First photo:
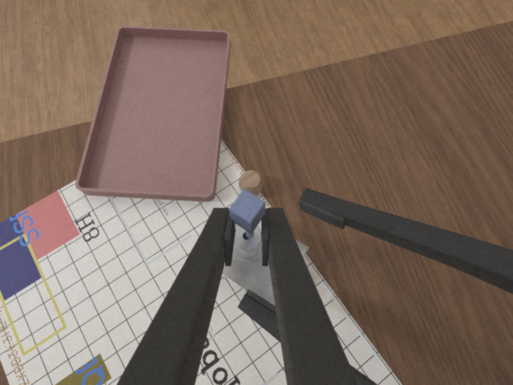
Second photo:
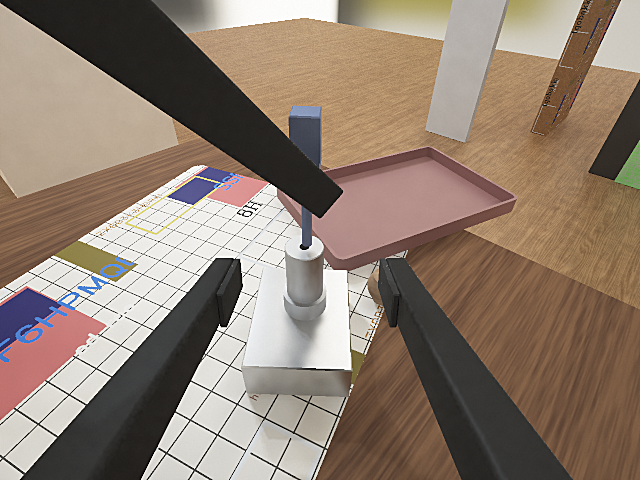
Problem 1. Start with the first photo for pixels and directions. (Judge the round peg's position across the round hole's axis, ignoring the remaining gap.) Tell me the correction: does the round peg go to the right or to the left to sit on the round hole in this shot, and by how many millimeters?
To the left, 2.2 millimeters
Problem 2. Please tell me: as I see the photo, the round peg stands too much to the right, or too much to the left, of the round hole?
Too much to the right
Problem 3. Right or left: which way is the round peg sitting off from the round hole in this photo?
right
